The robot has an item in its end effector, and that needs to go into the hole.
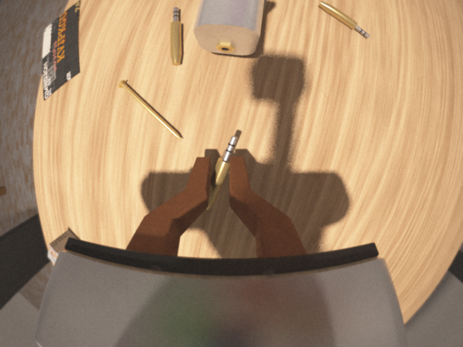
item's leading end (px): [234, 136]
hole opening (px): [225, 49]
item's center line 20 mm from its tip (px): [221, 170]
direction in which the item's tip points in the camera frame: [0.37, -0.89, -0.28]
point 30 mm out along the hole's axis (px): [216, 106]
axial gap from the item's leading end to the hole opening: 43.8 mm
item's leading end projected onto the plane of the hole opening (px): [245, 56]

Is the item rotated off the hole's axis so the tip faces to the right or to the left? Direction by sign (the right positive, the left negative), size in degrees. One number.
13.9

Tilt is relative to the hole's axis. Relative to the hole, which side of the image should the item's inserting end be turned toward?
Left

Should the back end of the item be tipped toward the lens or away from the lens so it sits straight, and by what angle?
Toward the lens, 4.5°

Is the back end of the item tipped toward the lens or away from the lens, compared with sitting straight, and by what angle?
Away from the lens, 4.5°

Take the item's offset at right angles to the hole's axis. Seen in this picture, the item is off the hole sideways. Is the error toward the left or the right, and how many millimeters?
Toward the right, 10.8 mm

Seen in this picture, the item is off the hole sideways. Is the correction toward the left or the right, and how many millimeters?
Toward the left, 10.8 mm

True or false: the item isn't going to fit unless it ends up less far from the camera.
True

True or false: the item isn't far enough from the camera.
False
